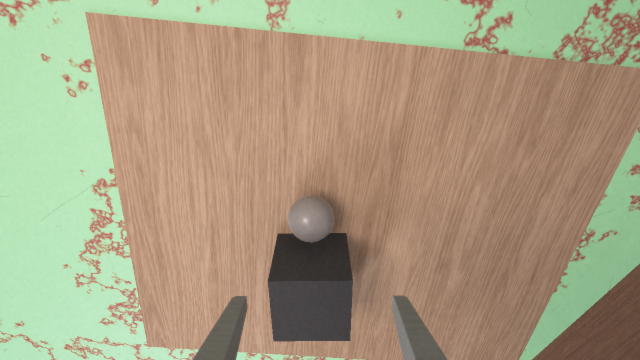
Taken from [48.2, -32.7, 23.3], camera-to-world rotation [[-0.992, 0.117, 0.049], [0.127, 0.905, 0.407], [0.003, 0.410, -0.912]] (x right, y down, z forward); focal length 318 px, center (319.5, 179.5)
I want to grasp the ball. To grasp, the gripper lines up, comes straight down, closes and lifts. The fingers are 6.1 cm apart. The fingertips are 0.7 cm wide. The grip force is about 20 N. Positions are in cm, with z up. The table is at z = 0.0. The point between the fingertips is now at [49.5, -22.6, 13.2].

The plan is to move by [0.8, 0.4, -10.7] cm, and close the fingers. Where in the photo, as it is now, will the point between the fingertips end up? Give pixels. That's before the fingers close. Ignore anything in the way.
[309, 195]

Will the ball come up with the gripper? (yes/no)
no

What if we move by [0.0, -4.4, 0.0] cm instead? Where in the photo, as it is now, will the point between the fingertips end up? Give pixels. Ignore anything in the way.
[304, 210]

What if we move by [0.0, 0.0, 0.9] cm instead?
[319, 317]

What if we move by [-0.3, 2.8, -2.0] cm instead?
[331, 311]

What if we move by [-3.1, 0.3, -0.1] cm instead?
[393, 297]

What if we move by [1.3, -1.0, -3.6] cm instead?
[290, 235]

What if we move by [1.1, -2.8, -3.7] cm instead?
[290, 204]

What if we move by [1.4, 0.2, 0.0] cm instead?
[287, 307]

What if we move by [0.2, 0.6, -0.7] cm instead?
[317, 299]
